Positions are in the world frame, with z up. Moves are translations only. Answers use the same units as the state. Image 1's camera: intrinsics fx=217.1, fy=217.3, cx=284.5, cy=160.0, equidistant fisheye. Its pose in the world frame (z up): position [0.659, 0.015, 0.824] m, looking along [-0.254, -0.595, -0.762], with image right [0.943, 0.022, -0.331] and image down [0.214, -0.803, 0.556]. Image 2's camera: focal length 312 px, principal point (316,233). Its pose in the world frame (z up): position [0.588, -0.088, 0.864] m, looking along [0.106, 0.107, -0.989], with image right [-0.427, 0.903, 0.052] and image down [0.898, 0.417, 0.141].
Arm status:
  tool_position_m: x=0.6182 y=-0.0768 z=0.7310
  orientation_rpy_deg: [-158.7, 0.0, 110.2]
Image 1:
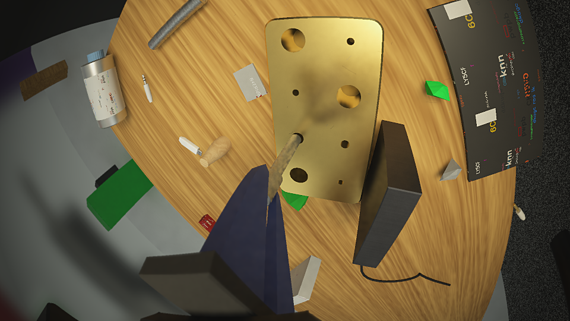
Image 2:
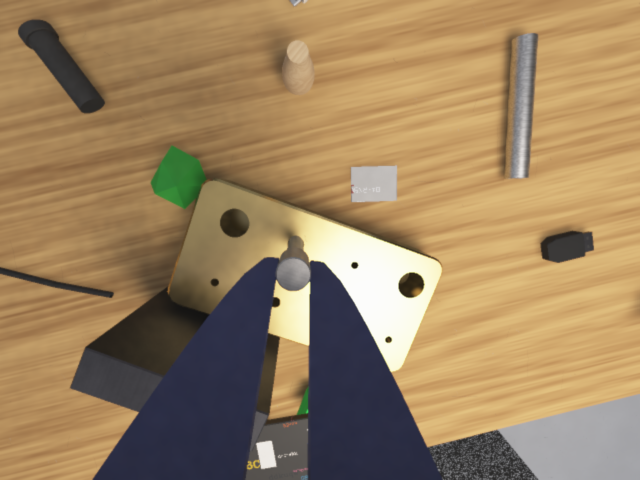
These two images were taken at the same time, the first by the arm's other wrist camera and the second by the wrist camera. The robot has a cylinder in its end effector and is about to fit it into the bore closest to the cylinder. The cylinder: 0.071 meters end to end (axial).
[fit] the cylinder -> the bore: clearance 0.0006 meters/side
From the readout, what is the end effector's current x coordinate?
0.6182

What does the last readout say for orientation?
[-158.7, 0.0, 110.2]
